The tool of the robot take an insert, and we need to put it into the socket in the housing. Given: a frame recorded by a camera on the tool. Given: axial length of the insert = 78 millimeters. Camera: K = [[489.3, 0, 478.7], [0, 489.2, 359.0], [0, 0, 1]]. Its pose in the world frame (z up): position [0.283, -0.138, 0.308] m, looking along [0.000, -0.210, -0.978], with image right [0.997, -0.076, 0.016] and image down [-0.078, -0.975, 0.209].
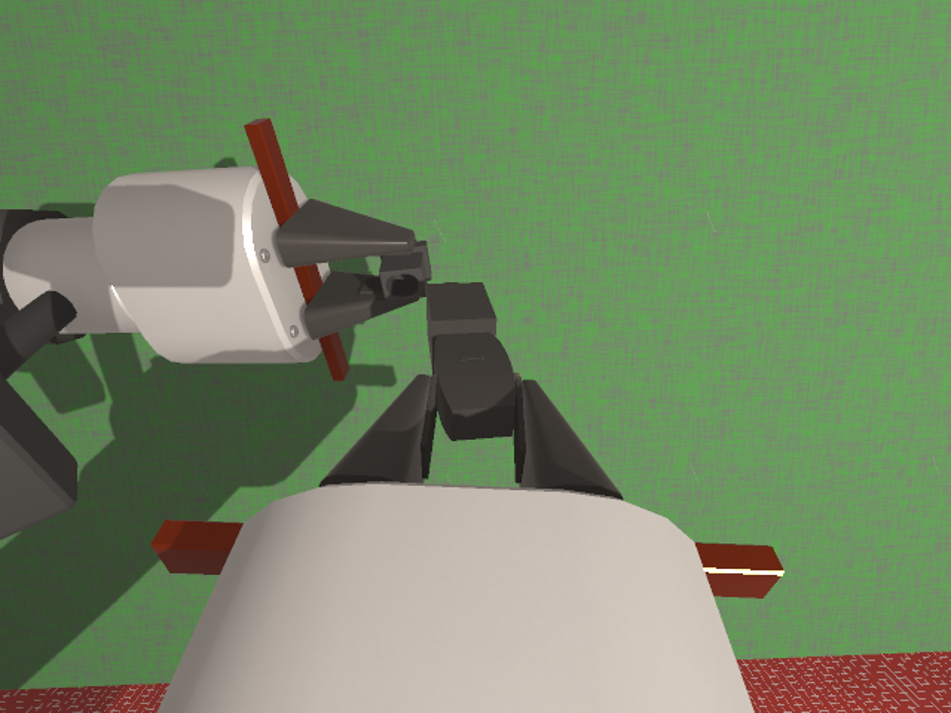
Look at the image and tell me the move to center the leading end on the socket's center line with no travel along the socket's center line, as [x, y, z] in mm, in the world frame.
[-18.2, 2.2, 1.0]
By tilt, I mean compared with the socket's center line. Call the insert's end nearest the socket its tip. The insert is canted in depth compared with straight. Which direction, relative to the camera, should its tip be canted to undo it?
Toward the camera
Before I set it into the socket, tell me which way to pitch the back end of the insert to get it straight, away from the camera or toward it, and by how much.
Away from the camera by 5°
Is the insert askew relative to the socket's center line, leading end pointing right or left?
Left
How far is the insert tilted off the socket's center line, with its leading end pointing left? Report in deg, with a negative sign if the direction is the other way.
5
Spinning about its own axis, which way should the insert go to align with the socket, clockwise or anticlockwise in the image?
It should go anticlockwise.
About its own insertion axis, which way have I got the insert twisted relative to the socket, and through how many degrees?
Clockwise, through 7 degrees.
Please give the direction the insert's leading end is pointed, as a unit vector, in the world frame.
[-0.11, 0.36, -0.93]
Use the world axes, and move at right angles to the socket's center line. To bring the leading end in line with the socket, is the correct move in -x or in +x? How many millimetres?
-x, 18 mm
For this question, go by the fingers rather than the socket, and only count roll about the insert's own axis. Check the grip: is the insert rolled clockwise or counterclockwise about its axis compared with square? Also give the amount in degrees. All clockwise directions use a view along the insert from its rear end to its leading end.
0°
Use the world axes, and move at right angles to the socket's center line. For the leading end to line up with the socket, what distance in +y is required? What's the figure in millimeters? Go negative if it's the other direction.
2
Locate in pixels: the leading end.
(450, 292)
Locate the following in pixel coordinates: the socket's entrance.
(402, 285)
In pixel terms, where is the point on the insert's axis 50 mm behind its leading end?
(467, 362)
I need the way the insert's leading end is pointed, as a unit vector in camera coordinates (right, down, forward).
[-0.15, -0.54, 0.83]
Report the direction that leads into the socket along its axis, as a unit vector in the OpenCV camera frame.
[-0.05, -0.61, 0.79]
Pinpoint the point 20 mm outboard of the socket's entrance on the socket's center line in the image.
(398, 312)
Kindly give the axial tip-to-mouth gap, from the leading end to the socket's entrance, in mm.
4 mm
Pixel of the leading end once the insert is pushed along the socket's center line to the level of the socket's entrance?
(450, 287)
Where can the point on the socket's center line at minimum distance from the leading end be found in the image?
(401, 290)
